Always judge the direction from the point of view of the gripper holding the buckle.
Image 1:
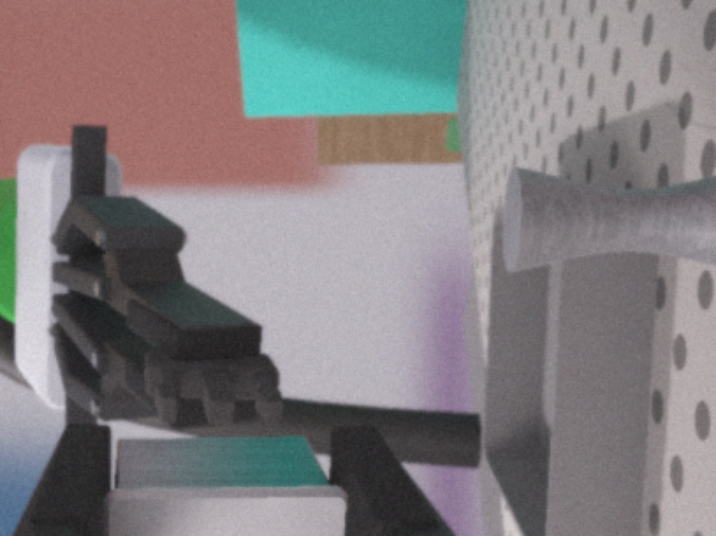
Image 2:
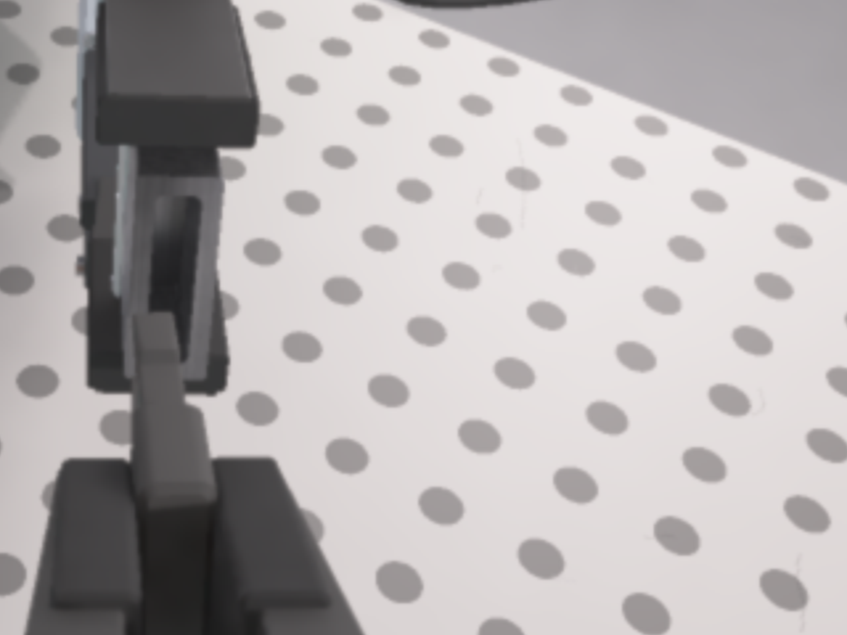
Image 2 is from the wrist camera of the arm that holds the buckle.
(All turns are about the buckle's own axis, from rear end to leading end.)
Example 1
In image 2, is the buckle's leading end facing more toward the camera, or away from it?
Away
